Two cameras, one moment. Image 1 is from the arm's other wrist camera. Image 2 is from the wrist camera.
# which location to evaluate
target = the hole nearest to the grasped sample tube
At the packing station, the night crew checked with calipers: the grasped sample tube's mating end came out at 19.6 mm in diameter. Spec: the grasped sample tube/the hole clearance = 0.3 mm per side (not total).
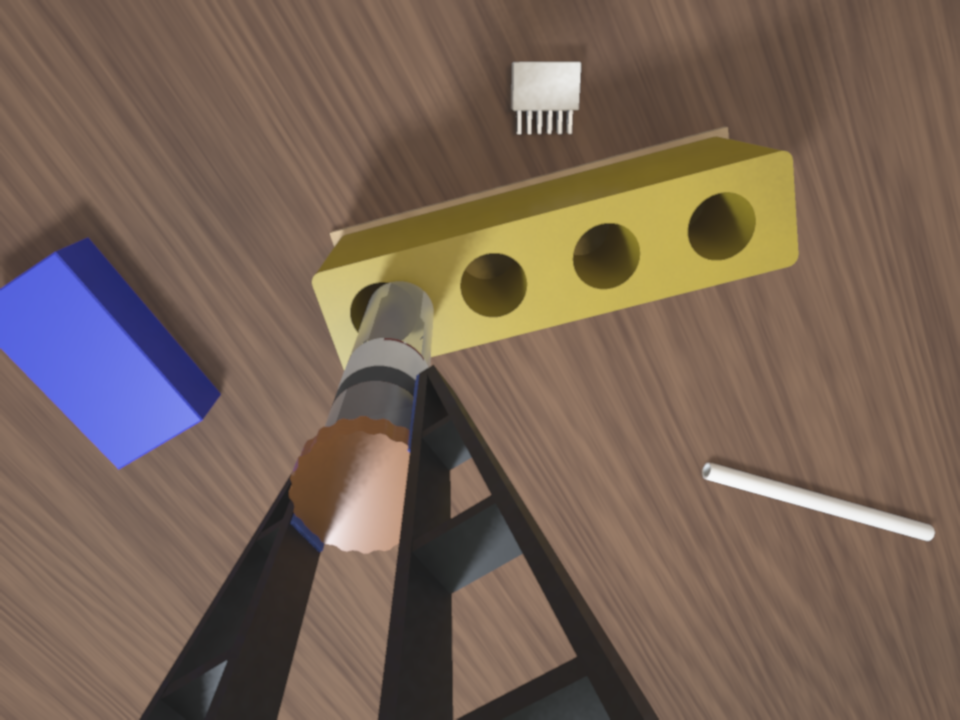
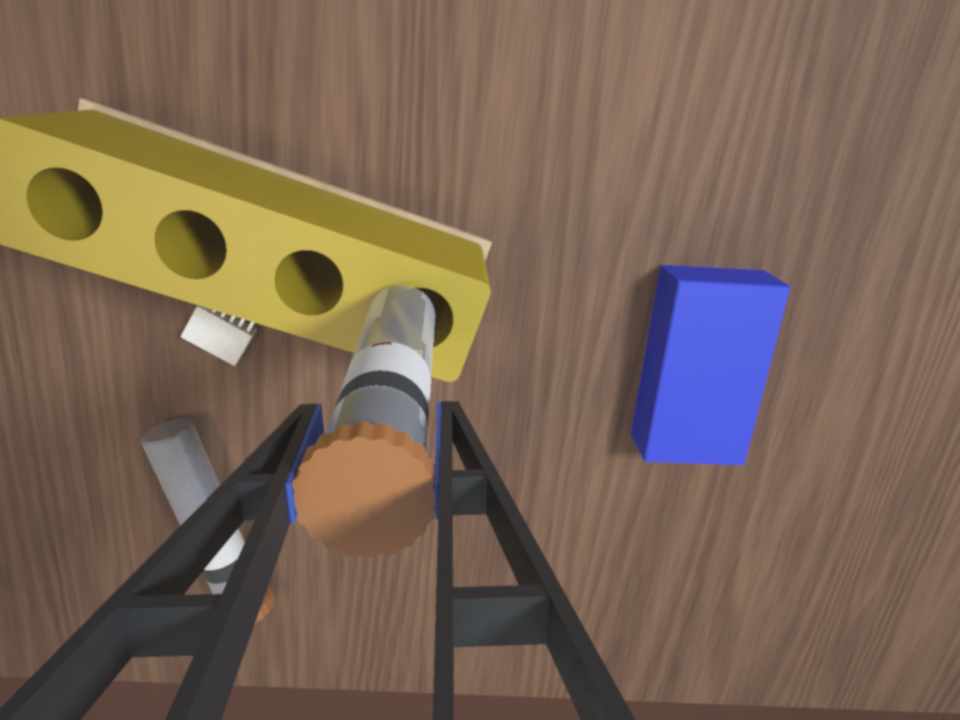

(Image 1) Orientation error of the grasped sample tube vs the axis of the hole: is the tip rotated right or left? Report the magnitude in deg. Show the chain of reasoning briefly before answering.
Tip at (401, 311)
50 mm back along its center line: (386, 382)
If it were straight, that would be at (386, 382)
The difference has a component of 0.0 px right
At about 4.38 px/mm, that's 0.0 / 4.38 = 0.0 mm
Its rear end leans asin(0.0 / 50) = 0° that way
So: 0°
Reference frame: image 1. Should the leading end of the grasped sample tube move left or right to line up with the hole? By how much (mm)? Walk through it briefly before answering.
Tip at (401, 311), hole at (383, 314)
Gap along the axis ≈ 1.9 mm
Pushed straight in, it lands at (401, 309)
Its miss has a component of 16.5 px right
Scale that way ≈ 3.33 px/mm
Offset = 16.5 / 3.33 = 5.0 mm
So: Left, 5.0 mm
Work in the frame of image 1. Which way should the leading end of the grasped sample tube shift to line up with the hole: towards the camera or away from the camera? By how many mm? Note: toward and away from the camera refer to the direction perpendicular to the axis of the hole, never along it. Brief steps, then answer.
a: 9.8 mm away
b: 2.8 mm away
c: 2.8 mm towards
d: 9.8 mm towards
Image 1: tip at (401, 311), hole at (383, 314)
Image 2: tip at (402, 315), hole at (420, 319)
Let g be the gap along the axis, d the offset away from image 1's camera, and s the offset to the right in image 1
s ≈ 5.0 mm
In image 1 it looks -2.1 mm out along the axis: 0.34 g + 0.94 d - 0.03 s = -2.1
In image 2 it looks -0.5 mm out along the axis: 0.34 g - 0.7 d - 0.62 s = -0.5
Solving: g = 1.9 mm, d = -2.8 mm
So: b
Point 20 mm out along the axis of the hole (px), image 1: (376, 338)
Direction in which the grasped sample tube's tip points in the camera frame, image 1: [-0.04, -0.39, 0.92]
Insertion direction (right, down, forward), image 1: [-0.04, -0.39, 0.92]
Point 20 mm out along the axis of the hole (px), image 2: (417, 343)
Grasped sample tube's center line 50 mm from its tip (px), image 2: (387, 387)
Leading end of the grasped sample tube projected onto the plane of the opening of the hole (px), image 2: (402, 313)
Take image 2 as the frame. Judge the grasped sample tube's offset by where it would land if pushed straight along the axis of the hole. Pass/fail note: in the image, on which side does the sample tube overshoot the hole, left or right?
Left
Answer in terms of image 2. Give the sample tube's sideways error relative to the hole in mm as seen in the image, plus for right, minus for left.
-5.6 mm
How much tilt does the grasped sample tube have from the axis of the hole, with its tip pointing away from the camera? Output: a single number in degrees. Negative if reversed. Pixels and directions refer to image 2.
0
